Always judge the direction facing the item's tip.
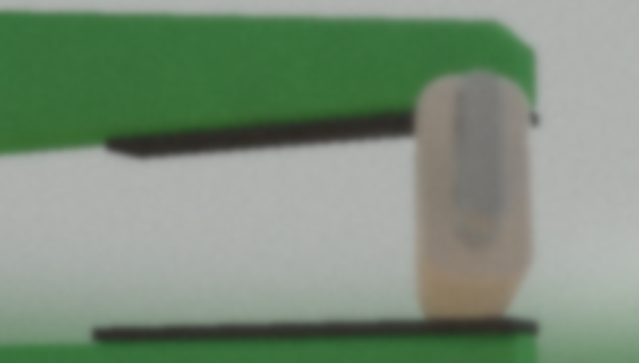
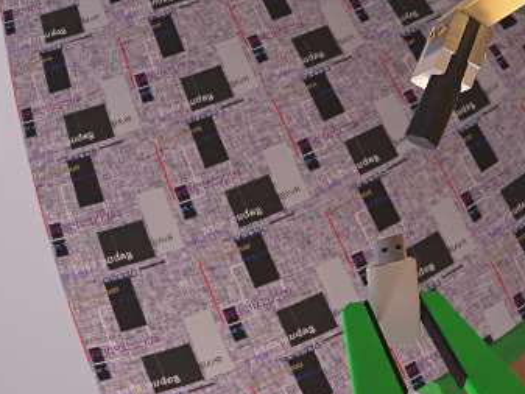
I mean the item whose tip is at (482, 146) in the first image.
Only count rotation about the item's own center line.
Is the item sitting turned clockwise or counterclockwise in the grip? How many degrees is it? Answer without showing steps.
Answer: Counterclockwise, 2.2°
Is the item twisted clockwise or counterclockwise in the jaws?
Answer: Counterclockwise
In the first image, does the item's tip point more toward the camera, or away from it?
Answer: Toward
